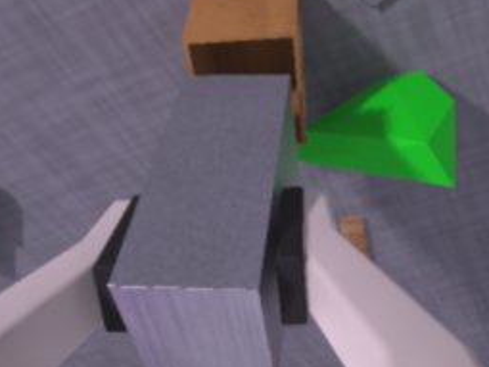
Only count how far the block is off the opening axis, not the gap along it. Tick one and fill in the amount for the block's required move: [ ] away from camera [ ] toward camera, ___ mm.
Toward camera, 2.2 mm
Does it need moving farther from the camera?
No.
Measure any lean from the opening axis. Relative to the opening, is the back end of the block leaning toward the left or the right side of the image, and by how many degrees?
Toward the left side, 5 degrees
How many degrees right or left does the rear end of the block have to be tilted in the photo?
5° right.
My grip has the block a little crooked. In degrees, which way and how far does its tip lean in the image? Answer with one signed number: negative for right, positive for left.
-5°
